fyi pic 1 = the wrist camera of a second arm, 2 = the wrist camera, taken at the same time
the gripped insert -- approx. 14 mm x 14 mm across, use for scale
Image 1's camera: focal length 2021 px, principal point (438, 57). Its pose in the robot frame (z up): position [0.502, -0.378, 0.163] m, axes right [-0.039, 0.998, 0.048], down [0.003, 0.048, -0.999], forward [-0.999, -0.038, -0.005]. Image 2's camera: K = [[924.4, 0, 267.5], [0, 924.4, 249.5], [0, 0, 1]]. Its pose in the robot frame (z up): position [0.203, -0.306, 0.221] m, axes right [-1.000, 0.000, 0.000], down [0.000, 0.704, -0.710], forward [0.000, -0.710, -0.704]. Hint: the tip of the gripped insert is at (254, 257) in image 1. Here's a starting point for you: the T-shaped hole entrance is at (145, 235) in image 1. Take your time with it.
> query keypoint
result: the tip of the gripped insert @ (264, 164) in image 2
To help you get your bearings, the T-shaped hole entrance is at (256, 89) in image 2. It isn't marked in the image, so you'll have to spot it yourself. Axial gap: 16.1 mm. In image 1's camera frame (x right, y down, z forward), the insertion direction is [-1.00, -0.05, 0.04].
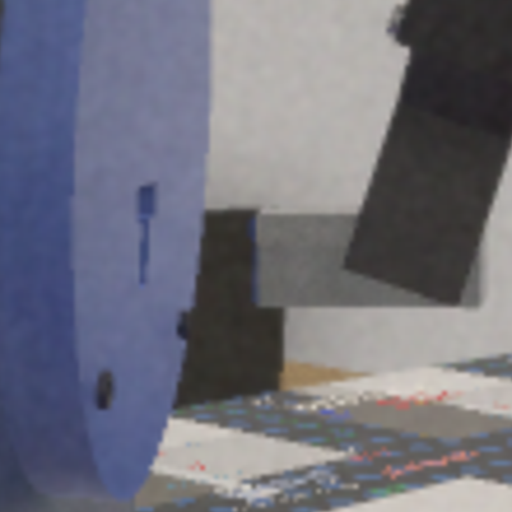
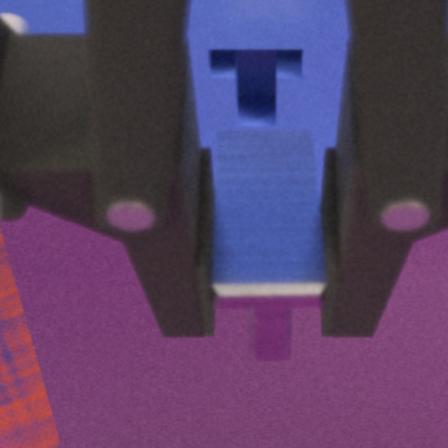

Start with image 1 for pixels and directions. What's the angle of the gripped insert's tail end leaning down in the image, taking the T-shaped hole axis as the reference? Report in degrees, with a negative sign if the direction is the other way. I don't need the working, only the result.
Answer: -2.7
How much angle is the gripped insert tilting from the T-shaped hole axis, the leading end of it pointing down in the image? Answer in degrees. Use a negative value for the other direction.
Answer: 2.7
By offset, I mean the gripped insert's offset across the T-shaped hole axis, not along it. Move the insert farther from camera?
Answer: No
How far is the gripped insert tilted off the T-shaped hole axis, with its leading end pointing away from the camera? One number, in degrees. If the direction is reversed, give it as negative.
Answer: -0.9
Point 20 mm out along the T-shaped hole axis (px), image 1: (279, 242)
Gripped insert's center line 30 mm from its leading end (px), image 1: (456, 258)
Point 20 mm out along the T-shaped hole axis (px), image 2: (254, 167)
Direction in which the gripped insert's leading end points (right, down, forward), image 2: [-0.02, -0.67, 0.74]
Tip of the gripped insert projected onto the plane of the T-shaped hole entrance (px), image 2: (265, 102)
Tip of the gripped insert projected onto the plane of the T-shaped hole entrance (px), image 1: (146, 252)
